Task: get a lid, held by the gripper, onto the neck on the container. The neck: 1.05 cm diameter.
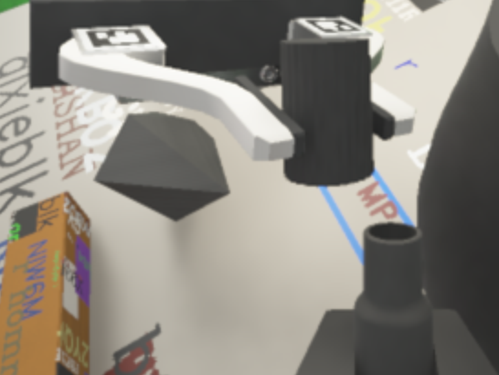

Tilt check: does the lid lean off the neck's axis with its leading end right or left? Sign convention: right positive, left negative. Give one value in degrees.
2
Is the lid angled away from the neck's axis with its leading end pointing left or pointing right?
Right
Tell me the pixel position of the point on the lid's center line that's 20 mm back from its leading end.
[325, 64]
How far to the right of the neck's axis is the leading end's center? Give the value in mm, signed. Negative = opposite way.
-11.5
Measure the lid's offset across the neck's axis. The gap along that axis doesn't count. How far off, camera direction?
3.9 mm too far from the camera.
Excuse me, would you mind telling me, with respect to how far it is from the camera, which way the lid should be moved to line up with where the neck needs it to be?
Nearer the camera
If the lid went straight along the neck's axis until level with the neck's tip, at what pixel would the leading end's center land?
[329, 223]
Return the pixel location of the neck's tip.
[392, 231]
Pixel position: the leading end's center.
[329, 172]
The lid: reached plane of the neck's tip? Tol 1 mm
No
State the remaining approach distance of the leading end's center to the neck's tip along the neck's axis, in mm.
9.2 mm
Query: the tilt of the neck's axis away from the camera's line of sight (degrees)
71°
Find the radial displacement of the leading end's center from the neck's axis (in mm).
12.1 mm
